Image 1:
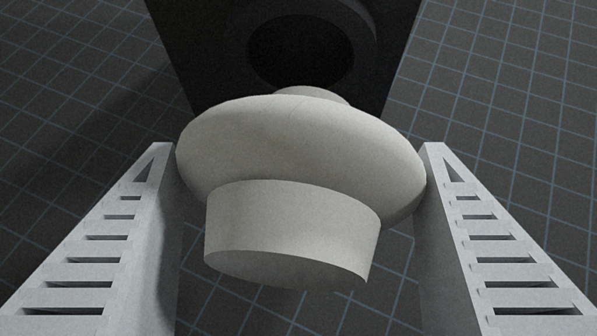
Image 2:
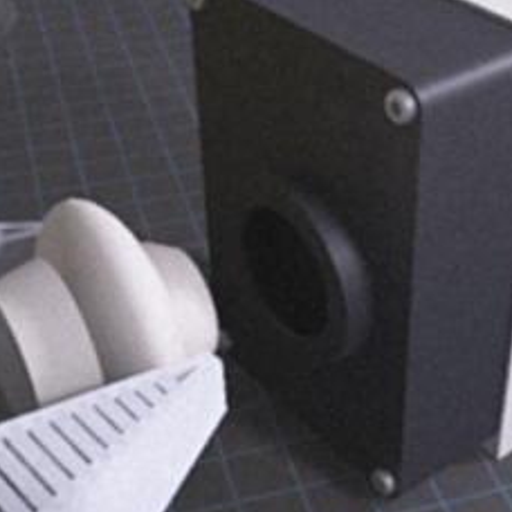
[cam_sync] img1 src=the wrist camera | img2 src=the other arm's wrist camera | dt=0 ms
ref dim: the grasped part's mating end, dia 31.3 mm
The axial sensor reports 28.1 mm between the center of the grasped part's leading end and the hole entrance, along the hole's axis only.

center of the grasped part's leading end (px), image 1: (308, 118)
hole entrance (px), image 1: (299, 60)
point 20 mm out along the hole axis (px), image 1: (296, 110)
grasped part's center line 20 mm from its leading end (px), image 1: (298, 185)
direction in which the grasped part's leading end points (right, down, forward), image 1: [0.14, -0.87, 0.47]
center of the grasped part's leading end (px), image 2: (189, 301)
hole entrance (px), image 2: (282, 275)
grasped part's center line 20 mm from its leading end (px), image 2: (105, 332)
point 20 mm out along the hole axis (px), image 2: (212, 307)
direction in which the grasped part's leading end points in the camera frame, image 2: [0.82, -0.32, 0.48]
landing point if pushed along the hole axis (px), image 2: (291, 255)
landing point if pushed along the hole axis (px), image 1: (311, 42)
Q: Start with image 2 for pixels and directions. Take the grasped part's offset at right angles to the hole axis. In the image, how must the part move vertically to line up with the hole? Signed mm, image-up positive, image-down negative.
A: -3 mm
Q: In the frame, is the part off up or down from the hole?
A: up
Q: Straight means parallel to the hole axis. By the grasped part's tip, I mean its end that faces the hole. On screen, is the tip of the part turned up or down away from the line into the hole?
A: down
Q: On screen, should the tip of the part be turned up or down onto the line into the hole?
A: up
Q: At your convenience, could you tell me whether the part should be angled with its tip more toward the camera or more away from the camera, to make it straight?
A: Away
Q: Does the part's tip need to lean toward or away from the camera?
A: It needs to lean away from the camera.
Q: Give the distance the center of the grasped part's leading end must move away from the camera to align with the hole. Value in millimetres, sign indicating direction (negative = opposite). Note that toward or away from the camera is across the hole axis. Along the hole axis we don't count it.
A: 8
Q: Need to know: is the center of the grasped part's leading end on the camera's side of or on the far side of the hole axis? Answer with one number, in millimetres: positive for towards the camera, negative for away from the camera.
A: 8
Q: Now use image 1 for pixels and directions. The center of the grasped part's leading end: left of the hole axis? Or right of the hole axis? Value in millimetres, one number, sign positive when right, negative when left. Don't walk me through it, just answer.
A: 4
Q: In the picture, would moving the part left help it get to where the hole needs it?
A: Yes
